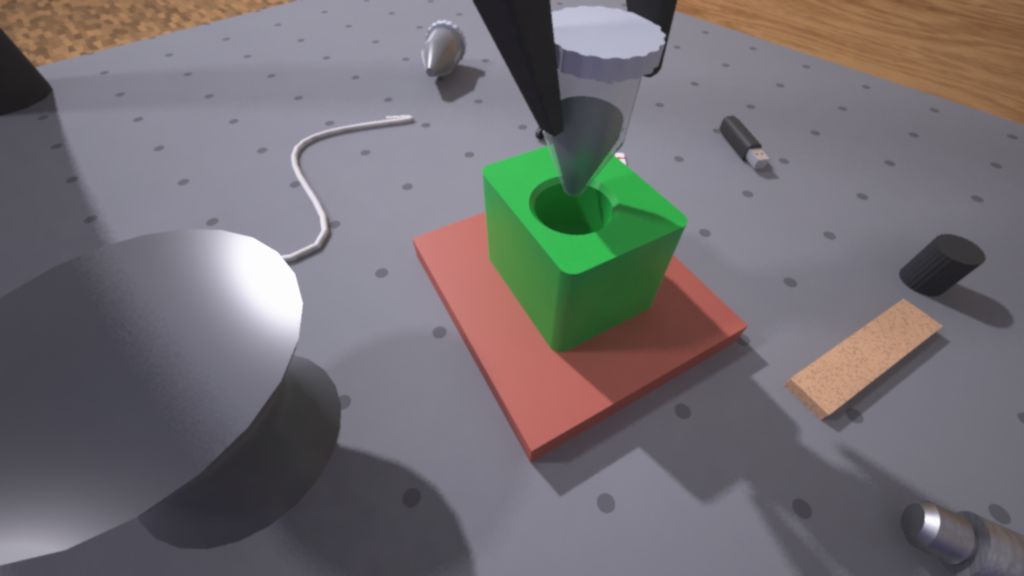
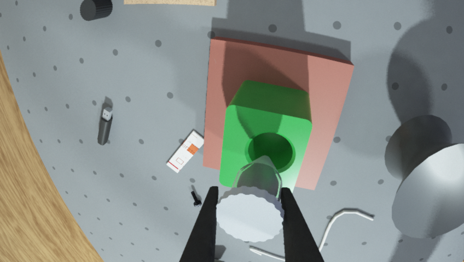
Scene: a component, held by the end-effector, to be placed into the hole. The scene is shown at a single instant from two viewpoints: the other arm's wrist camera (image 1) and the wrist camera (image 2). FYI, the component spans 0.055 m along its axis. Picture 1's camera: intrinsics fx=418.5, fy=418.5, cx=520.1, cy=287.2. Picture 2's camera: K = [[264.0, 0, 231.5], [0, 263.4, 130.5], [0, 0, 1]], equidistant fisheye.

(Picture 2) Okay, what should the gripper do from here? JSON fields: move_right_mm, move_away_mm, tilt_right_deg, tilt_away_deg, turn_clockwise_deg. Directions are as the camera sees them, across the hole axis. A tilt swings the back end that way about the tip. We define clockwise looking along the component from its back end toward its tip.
{"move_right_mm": 2.2, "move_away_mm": -4.0, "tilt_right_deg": 1, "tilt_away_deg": 2, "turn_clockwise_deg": 0}
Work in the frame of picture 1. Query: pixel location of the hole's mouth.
[573, 203]
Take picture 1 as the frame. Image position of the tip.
[573, 191]
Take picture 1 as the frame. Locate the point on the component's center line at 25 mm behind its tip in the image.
[584, 130]
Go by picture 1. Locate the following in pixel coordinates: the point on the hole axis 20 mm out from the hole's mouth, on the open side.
[580, 156]
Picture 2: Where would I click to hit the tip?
[265, 159]
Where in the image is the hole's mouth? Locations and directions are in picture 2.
[269, 153]
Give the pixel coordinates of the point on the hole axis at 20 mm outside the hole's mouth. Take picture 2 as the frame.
[266, 172]
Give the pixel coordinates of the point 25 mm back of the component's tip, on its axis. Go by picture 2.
[258, 183]
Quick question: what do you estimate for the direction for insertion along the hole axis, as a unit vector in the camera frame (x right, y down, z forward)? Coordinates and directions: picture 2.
[0.23, -0.47, 0.85]
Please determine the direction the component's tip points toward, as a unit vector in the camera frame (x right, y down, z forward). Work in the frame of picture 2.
[0.25, -0.44, 0.86]
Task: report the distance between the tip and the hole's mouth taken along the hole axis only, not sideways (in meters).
0.002
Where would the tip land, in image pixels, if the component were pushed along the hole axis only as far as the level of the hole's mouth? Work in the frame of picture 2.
[265, 158]
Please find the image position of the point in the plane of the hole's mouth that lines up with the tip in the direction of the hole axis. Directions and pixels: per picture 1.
[572, 195]
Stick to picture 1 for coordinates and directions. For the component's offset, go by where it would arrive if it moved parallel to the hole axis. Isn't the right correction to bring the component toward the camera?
Yes
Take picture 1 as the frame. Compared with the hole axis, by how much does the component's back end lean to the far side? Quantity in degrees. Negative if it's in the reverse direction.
0
